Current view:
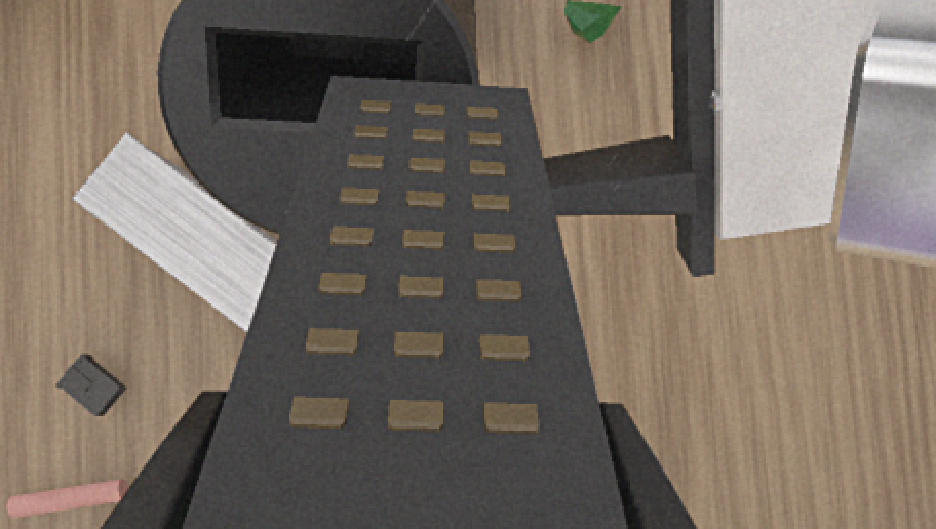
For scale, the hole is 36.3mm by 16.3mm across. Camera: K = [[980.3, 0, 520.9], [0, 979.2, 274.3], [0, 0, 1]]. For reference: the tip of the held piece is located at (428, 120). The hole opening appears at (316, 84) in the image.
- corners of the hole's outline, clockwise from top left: (213, 34), (416, 48), (413, 131), (218, 120)
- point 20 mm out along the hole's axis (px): (302, 122)
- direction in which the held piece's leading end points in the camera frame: [-0.07, -0.48, 0.87]
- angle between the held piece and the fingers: 0 degrees
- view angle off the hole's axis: 20 degrees
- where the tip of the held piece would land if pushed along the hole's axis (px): (429, 114)
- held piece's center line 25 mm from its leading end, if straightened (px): (426, 172)
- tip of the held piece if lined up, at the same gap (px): (314, 90)
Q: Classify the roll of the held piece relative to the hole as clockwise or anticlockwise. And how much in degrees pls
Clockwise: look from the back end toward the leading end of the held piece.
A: 0 degrees
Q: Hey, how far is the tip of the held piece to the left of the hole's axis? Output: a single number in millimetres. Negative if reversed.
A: -21.4
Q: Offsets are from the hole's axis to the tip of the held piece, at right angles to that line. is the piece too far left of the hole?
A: no
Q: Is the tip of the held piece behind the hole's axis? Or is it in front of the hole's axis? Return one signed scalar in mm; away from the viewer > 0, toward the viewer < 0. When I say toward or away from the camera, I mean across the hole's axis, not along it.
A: 0.9
